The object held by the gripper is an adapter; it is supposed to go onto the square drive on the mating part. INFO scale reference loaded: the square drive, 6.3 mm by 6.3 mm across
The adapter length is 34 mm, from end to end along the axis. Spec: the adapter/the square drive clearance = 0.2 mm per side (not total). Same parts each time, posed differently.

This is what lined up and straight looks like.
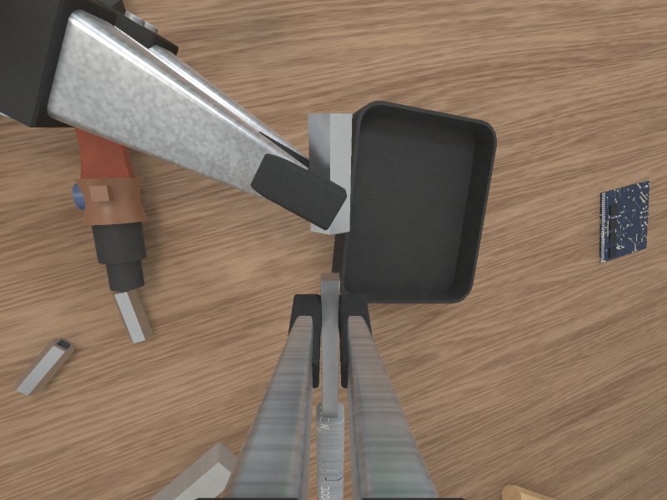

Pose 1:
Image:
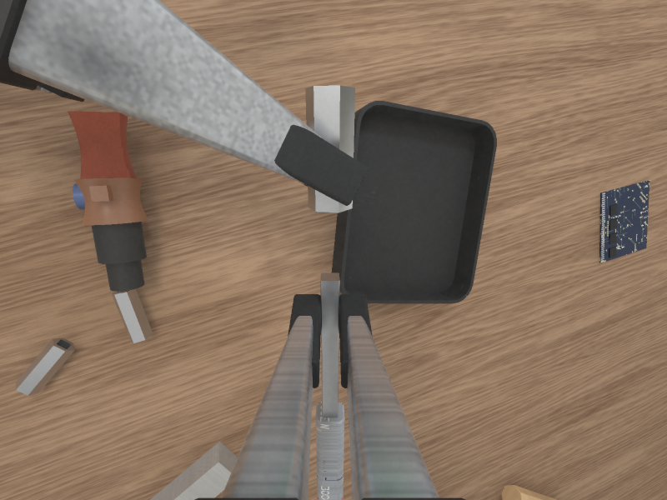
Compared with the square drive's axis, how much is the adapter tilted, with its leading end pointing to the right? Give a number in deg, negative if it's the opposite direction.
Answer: 0
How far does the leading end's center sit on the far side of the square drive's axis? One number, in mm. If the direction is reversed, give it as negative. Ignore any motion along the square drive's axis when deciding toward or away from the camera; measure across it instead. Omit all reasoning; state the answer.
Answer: 0

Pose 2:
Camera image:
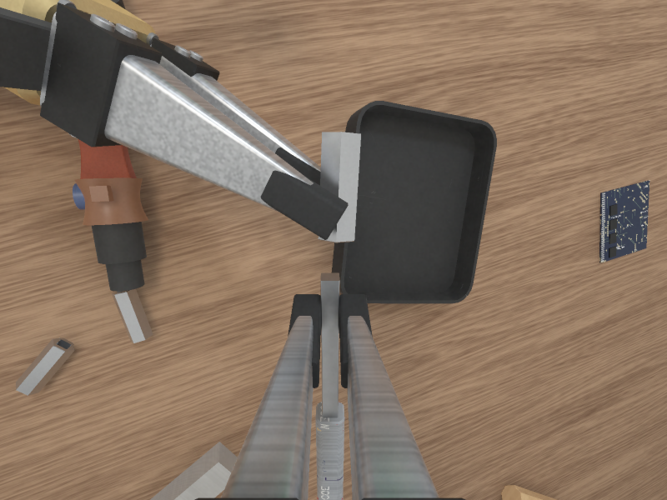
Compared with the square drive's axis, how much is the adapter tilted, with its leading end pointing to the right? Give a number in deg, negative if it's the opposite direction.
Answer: -2
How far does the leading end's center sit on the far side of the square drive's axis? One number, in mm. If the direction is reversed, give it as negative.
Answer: 6

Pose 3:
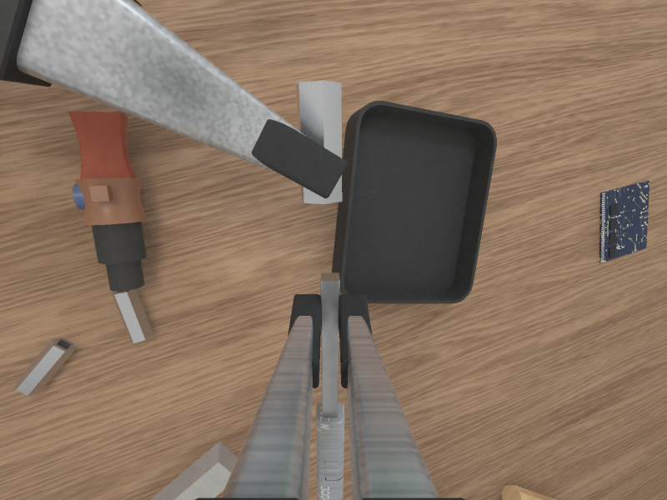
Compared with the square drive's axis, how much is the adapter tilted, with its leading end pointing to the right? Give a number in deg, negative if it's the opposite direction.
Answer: 1
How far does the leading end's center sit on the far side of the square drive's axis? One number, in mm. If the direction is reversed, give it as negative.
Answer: 4

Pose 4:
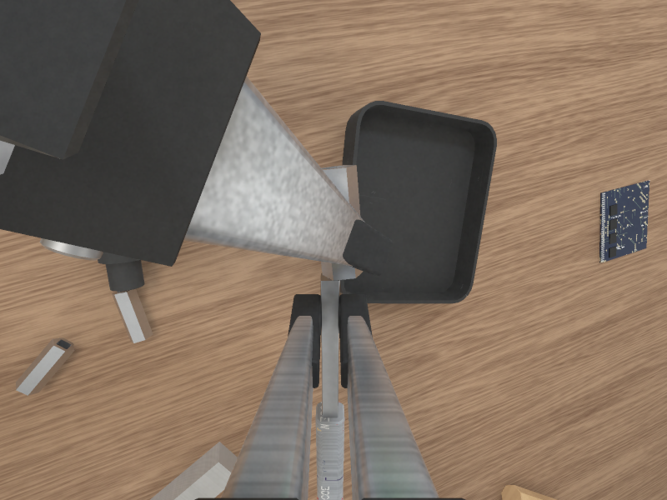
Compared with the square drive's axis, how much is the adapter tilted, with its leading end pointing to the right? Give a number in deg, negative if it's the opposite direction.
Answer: 6
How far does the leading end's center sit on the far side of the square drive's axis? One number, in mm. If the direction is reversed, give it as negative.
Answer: -2

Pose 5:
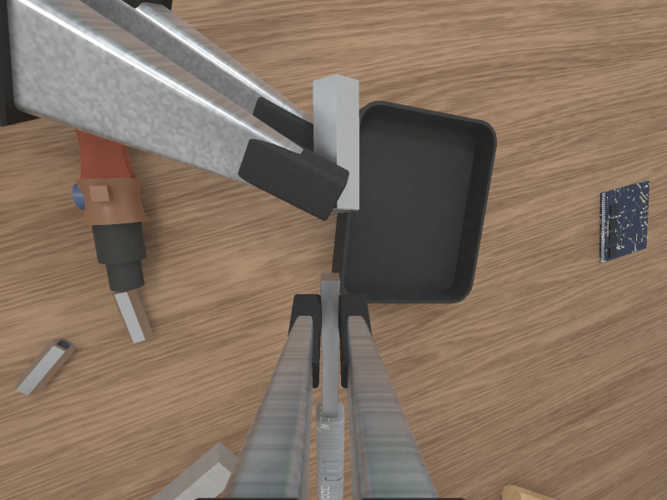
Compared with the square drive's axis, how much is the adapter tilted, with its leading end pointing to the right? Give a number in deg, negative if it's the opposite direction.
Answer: 1
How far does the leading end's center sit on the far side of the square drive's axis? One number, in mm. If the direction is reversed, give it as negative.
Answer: -11
